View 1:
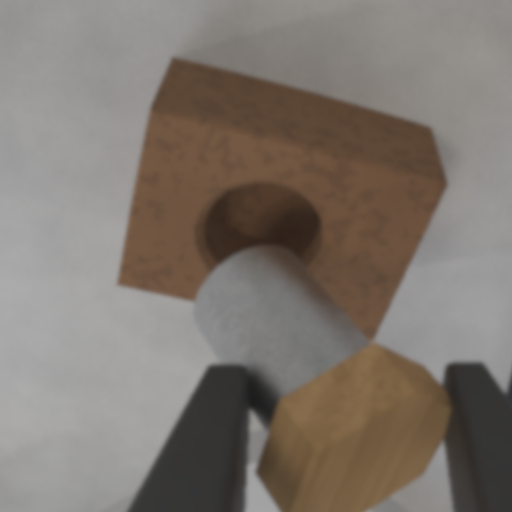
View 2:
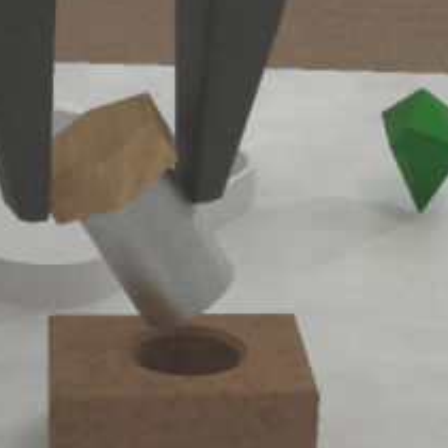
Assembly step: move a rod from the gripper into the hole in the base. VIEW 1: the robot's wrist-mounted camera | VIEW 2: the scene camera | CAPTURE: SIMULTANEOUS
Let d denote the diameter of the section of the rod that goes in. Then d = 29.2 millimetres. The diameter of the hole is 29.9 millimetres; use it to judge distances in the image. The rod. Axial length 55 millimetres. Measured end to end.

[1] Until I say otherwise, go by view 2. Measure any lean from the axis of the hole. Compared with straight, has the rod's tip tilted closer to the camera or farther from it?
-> Farther from the camera.
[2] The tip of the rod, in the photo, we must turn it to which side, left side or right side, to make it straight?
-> left
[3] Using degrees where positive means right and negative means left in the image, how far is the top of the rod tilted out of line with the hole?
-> -30°
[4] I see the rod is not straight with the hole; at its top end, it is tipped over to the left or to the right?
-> It is tipped to the left.
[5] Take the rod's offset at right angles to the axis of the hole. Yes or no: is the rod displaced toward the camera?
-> No
